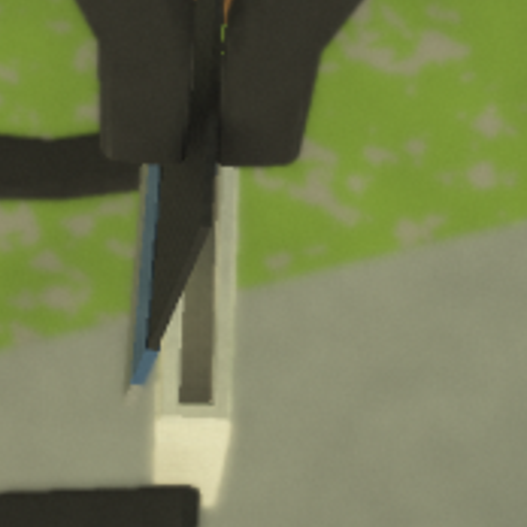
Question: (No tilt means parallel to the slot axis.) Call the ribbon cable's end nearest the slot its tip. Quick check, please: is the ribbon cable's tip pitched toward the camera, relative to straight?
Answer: Yes
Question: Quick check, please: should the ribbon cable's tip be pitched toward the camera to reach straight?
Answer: No
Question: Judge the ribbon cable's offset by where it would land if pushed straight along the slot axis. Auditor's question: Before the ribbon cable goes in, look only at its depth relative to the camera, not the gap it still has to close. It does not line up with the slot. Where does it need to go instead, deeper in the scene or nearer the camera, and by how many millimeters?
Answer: Deeper in the scene, 2 mm
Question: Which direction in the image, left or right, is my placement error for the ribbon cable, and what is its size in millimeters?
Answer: Left, 5 mm
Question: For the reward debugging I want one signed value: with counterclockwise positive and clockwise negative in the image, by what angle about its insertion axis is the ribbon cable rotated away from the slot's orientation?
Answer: -2°
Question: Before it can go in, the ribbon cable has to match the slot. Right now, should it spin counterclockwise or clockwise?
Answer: counterclockwise
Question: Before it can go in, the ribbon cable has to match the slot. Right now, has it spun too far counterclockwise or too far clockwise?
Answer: clockwise
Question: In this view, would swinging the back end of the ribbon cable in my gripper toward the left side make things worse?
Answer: No
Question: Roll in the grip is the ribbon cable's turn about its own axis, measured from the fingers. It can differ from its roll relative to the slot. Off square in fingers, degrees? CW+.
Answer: +2°
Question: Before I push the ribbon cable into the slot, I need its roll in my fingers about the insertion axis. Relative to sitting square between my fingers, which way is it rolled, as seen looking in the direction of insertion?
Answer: Clockwise
